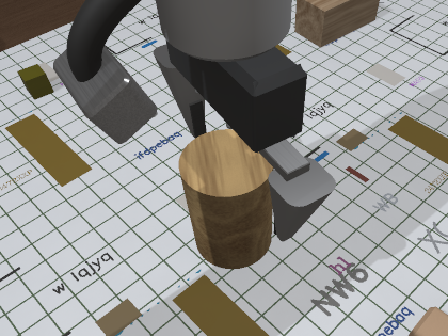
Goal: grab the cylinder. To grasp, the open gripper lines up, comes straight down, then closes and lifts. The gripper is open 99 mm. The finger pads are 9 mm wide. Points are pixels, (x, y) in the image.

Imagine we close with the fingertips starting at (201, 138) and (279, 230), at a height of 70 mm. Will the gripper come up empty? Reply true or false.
false
